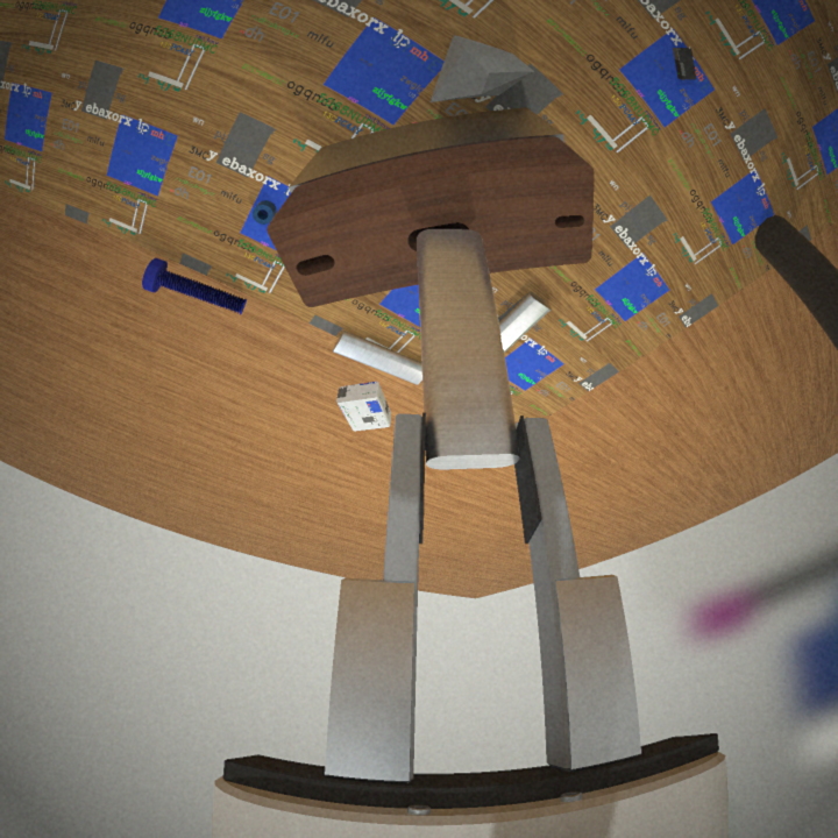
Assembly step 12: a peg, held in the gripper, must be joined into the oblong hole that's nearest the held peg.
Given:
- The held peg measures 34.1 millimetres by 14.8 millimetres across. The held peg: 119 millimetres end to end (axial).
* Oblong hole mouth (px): (439, 237)
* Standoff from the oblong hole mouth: 0.97 cm
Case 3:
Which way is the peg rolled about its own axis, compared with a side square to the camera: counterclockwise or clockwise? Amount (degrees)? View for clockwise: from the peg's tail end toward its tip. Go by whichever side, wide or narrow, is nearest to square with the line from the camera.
10° clockwise
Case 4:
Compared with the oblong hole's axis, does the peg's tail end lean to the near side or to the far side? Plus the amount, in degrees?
11° to the far side
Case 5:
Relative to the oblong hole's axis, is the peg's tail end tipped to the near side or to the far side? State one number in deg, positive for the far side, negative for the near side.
11
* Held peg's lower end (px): (449, 240)
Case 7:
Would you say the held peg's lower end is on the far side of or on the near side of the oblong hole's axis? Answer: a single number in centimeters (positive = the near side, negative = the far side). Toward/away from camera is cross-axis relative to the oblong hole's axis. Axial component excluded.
0.29
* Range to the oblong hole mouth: 22.4 cm
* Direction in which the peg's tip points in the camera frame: [-0.04, -0.92, 0.40]
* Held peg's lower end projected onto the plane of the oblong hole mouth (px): (448, 232)
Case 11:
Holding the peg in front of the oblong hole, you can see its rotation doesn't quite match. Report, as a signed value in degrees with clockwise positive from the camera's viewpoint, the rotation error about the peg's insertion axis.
+13 degrees
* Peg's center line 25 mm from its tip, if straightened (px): (452, 264)
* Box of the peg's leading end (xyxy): [416, 229, 482, 251]
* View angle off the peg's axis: 39°
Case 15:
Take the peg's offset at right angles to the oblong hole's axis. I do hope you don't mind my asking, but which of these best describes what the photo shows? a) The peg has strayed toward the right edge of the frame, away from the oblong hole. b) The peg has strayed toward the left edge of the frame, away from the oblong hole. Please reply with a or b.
a
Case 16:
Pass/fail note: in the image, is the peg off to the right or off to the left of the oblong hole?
Off to the right
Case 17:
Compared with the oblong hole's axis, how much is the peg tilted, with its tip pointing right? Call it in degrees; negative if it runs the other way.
-1
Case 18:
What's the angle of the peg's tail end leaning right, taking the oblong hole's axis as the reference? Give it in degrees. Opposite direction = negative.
1
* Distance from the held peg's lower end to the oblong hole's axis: 0.61 cm
